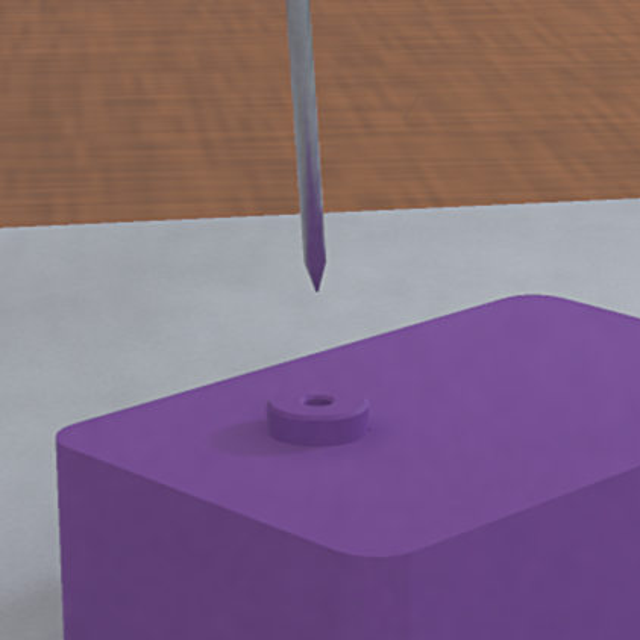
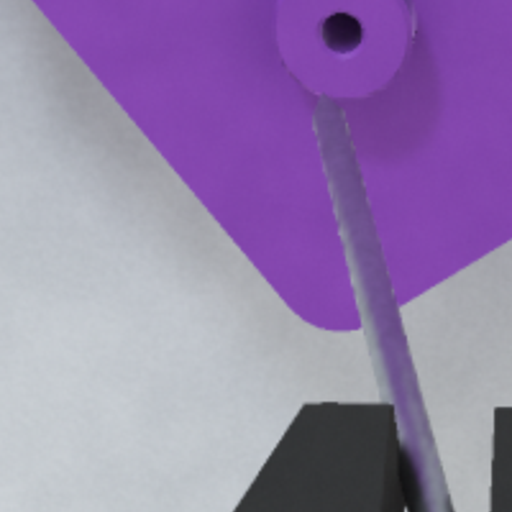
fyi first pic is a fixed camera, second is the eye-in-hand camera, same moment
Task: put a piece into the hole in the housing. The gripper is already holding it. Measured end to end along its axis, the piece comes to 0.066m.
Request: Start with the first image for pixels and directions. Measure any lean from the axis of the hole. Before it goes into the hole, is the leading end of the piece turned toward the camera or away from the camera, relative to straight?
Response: away

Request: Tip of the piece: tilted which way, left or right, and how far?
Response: 3° to the right
